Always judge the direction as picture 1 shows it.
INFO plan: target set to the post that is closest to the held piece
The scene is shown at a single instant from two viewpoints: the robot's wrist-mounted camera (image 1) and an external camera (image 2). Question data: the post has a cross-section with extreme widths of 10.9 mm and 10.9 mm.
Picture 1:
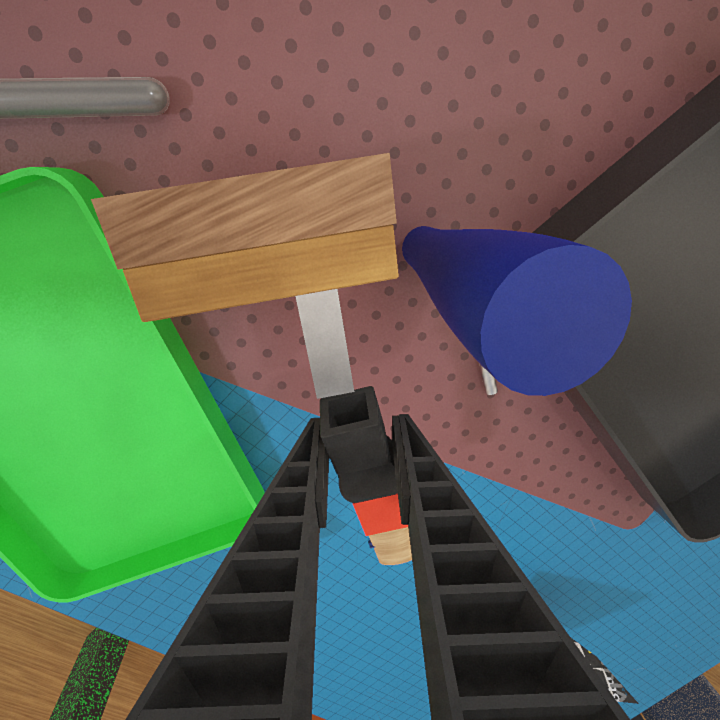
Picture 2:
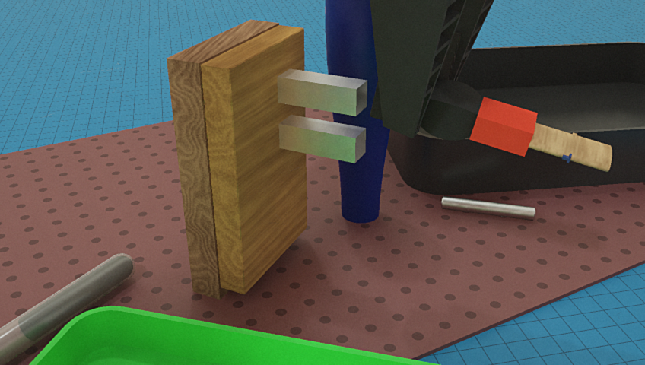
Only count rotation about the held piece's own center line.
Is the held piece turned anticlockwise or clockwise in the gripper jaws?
Anticlockwise
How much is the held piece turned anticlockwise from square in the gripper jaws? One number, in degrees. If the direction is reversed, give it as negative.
+4
